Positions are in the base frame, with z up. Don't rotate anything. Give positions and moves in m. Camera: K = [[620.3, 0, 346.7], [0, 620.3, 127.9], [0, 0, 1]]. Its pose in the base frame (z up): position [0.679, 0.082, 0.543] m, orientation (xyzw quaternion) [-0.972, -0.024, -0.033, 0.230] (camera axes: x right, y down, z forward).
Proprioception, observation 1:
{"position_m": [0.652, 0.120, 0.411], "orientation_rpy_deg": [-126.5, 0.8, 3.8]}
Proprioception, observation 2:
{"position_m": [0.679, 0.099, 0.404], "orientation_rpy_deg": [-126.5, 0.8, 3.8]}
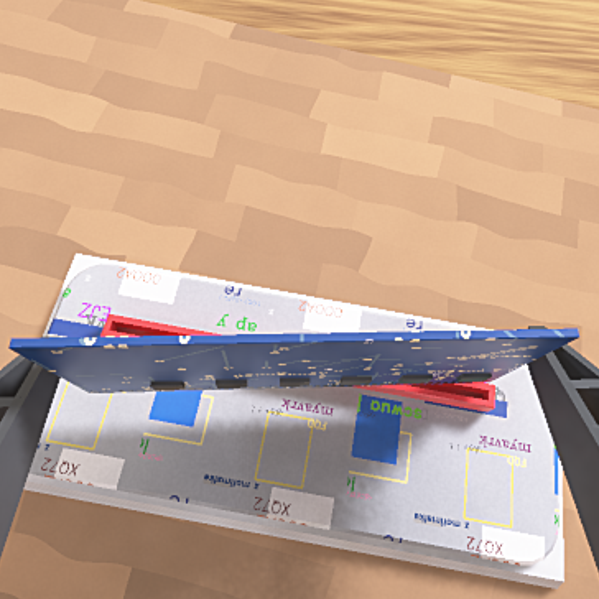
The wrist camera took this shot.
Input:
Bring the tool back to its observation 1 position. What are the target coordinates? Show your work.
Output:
Now at [0.679, 0.099, 0.404]
Move by [-0.027, 0.021, 0.007]
x: 0.679 - 0.027 = 0.652
y: 0.099 + 0.021 = 0.120
z: 0.404 + 0.007 = 0.411
=> [0.652, 0.120, 0.411]
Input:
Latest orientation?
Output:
[-126.5, 0.8, 3.8]
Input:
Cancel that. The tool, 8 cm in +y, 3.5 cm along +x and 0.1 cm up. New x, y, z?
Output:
[0.714, 0.179, 0.405]
